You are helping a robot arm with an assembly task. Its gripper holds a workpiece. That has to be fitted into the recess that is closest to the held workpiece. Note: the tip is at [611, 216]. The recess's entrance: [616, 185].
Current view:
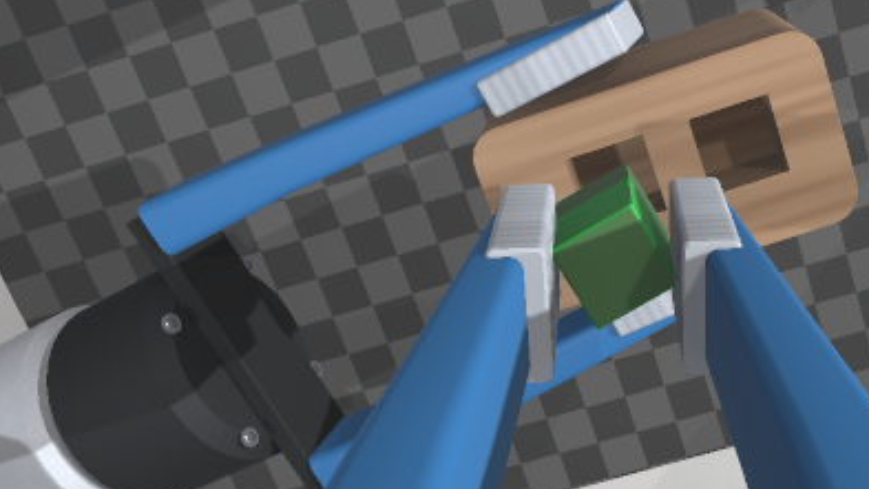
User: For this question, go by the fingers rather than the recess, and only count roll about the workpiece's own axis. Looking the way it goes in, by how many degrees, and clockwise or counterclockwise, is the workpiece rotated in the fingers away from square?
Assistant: It's rotated 29° counterclockwise away from square.

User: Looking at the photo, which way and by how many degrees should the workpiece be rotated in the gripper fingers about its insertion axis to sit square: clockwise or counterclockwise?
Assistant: clockwise, 29°

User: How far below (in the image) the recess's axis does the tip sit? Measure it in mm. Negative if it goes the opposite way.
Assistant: 1.3

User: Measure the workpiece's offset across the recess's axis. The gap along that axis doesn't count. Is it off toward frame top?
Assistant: No

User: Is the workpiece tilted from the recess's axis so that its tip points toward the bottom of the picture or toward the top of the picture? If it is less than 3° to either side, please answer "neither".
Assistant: neither

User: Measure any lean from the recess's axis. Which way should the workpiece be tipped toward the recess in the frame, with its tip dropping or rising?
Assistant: rising

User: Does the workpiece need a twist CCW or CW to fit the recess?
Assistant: It needs a 12° twist CW.

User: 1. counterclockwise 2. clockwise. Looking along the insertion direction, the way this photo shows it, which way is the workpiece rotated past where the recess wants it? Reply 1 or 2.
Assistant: 1
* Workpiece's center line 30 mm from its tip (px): [614, 258]
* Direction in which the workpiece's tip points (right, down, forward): [-0.03, -0.27, 0.96]
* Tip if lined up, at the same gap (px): [617, 209]
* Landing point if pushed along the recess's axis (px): [610, 191]
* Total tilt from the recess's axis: 2°
